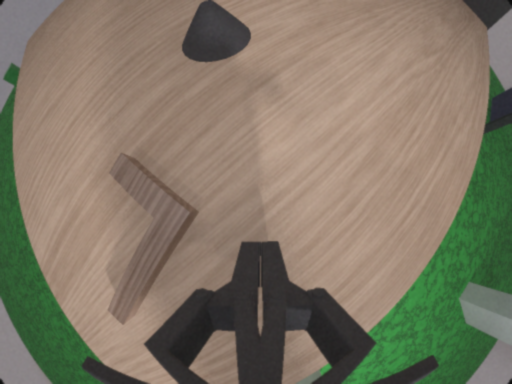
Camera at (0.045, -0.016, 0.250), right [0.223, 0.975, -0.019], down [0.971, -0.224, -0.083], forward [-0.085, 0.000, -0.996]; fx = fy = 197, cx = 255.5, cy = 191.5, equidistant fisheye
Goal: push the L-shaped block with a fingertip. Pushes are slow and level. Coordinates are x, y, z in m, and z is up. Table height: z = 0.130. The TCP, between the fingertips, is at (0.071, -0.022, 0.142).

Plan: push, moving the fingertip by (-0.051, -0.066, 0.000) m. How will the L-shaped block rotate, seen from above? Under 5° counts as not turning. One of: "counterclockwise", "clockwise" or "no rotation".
counterclockwise

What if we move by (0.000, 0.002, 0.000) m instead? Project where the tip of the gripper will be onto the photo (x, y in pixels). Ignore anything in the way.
(263, 254)
